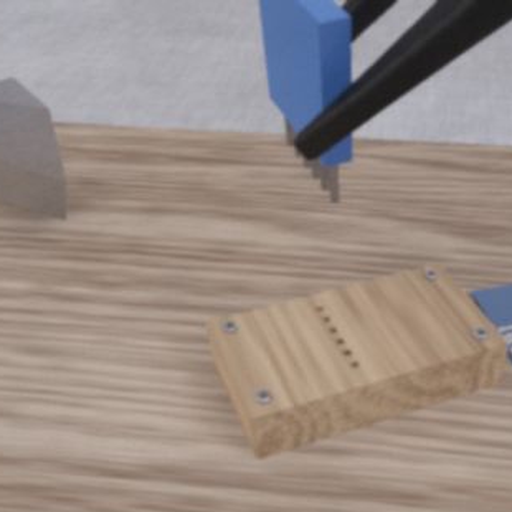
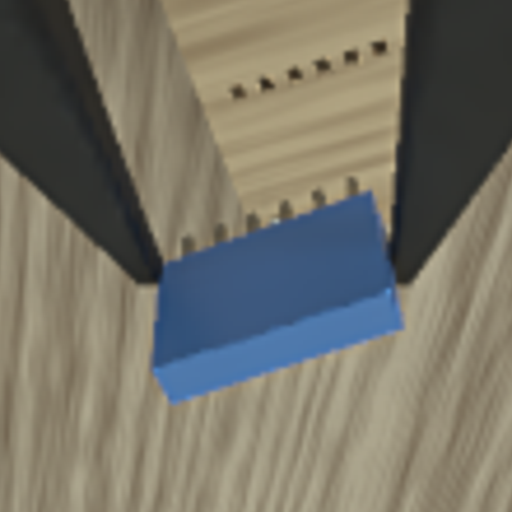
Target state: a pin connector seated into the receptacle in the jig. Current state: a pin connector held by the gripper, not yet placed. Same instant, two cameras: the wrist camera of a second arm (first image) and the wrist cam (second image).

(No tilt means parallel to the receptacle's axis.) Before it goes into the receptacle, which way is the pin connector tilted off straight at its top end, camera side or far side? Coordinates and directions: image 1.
Camera side
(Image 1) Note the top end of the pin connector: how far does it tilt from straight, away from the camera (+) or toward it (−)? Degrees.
-4.2°
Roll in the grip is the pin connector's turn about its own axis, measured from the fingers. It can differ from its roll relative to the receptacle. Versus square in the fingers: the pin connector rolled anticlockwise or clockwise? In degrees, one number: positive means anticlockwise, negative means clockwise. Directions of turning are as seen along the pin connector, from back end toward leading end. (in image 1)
+19.0
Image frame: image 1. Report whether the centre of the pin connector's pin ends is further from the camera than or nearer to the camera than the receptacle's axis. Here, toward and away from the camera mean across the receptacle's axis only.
further
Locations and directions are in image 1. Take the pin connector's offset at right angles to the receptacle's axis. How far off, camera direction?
4 mm too far from the camera.
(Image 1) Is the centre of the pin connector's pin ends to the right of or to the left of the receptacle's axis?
left
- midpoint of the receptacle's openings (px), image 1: (336, 334)
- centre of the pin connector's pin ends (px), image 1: (311, 171)
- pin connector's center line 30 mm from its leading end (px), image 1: (301, 21)
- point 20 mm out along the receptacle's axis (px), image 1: (334, 270)
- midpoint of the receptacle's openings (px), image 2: (307, 70)
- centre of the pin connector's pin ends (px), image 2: (269, 211)
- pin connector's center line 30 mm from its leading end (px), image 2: (275, 324)
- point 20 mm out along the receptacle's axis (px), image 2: (305, 120)
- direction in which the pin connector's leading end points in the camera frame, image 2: [-0.07, -0.67, 0.74]
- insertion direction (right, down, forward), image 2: [0.00, -0.67, 0.75]
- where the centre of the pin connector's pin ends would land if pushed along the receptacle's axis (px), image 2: (281, 94)
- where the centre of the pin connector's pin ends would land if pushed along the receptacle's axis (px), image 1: (320, 325)
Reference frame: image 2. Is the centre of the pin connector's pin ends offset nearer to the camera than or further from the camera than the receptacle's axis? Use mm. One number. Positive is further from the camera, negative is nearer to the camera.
+4
